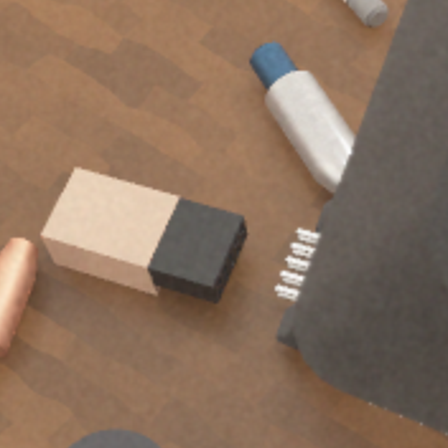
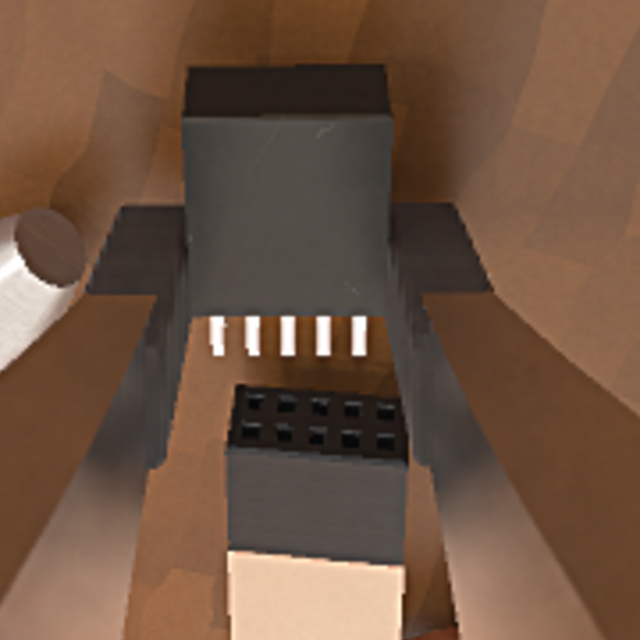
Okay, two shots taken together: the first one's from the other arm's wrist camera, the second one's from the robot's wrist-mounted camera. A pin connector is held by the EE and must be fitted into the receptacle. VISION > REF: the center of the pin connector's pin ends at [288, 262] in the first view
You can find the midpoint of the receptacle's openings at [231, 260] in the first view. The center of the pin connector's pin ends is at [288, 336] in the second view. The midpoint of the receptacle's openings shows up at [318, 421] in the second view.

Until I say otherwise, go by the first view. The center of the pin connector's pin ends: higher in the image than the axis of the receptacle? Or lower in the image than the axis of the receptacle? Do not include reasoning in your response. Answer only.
Higher
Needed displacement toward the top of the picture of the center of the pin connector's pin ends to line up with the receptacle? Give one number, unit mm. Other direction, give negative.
-2.9
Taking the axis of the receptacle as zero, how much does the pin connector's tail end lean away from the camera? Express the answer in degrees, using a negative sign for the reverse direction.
0
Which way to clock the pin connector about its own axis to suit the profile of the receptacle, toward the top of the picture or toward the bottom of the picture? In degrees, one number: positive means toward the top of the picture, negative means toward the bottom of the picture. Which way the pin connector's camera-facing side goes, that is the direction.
6
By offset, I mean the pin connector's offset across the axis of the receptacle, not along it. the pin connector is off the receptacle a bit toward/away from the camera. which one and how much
away, 1.2 mm
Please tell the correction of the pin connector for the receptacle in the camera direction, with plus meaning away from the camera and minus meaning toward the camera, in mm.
-1.2 mm
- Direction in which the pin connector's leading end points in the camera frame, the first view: [-0.96, -0.26, 0.14]
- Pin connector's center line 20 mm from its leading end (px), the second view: [287, 182]
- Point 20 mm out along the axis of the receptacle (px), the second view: [319, 279]
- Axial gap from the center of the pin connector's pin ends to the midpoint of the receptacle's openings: 12.2 mm
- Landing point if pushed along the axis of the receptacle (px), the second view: [289, 420]
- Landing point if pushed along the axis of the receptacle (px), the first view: [236, 248]
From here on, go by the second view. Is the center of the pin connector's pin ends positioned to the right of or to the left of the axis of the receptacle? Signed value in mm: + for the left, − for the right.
3.1
